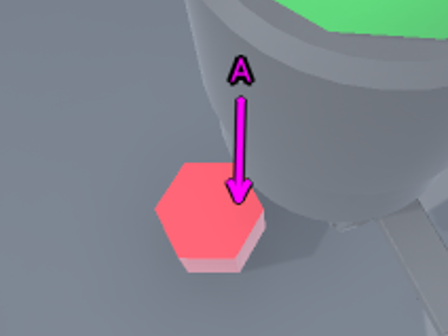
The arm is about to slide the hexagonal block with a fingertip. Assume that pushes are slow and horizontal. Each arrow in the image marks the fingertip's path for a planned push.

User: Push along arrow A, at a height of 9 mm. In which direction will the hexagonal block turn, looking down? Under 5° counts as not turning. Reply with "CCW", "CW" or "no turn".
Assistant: CW
